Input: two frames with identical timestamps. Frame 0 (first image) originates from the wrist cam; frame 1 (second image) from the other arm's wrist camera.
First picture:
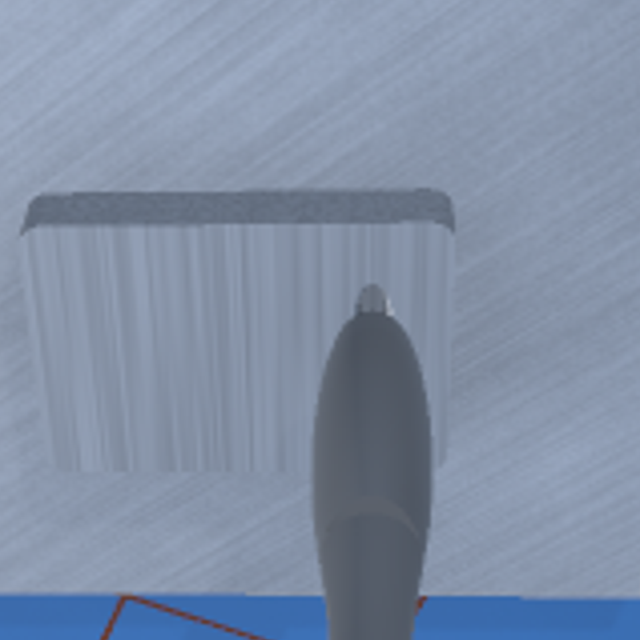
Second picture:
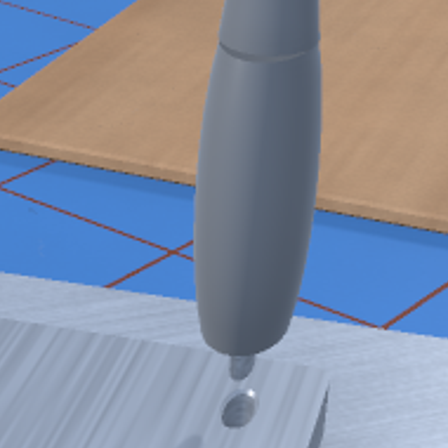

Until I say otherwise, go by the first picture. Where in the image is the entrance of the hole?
[372, 318]

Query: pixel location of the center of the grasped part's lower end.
[372, 345]

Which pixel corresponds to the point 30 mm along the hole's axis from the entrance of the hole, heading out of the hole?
[371, 482]

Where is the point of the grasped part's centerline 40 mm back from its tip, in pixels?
[371, 583]

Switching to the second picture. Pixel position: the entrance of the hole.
[238, 408]

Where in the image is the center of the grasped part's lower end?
[242, 366]

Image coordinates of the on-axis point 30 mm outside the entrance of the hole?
[259, 155]

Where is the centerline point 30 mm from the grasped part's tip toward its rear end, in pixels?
[263, 104]

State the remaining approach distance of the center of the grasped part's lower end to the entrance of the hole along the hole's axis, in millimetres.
5 mm

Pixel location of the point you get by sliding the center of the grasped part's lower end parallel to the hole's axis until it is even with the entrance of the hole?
[238, 408]

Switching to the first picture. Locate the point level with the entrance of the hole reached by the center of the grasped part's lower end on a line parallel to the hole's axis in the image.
[372, 318]

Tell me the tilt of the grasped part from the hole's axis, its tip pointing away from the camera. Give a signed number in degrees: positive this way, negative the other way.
0

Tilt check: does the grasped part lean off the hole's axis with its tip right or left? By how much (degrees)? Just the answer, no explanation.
0°

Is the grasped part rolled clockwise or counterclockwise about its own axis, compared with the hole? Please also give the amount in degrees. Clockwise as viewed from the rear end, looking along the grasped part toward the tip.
0°
